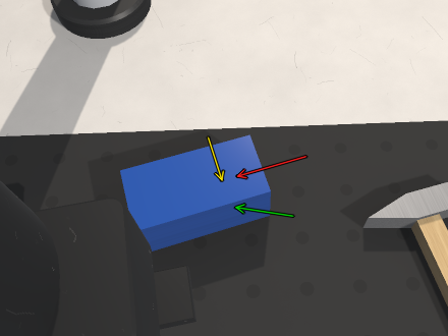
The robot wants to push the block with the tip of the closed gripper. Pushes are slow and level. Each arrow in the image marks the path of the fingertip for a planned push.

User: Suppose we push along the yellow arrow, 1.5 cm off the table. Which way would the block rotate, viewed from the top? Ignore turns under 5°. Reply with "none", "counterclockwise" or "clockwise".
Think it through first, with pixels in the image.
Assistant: The push goes from [208, 137] to [221, 180].
In the image, it goes mostly down.
The center of mass is at [198, 194].
The push's line passes right of the center of mass.
Pushing down, right of the center of mass, turns it clockwise.
Answer: clockwise
